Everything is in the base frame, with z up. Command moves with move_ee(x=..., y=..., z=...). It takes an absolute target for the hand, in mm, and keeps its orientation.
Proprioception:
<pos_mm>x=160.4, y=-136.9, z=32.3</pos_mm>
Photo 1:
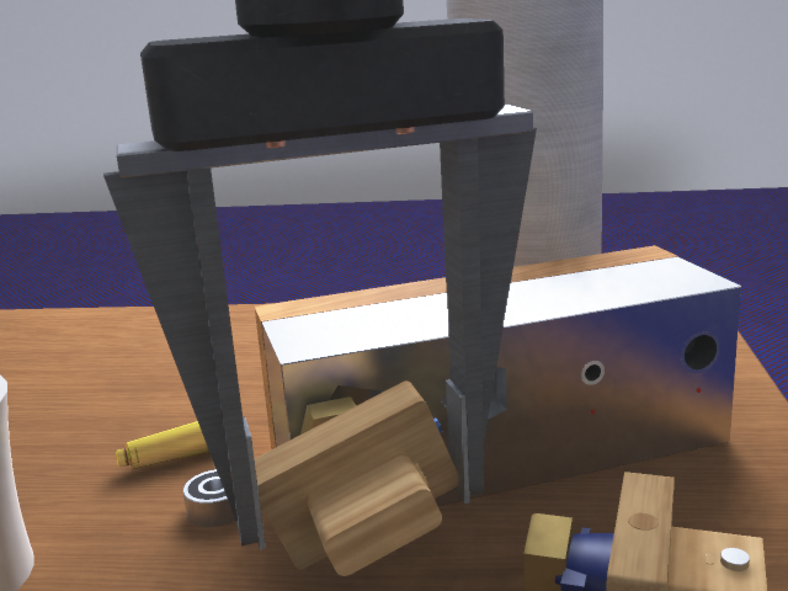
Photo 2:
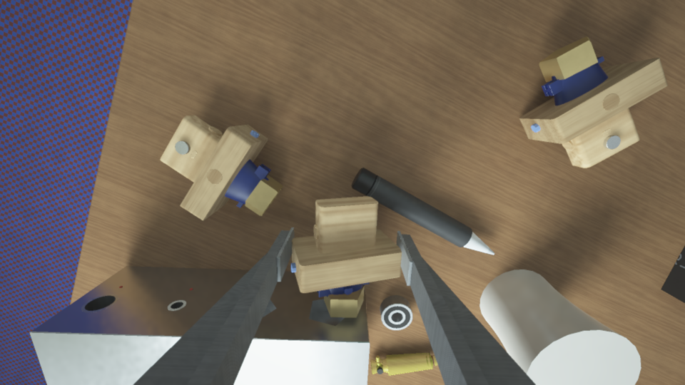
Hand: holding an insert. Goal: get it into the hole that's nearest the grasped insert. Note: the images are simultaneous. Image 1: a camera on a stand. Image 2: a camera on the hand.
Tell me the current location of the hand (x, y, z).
x=160.4, y=-136.9, z=32.3
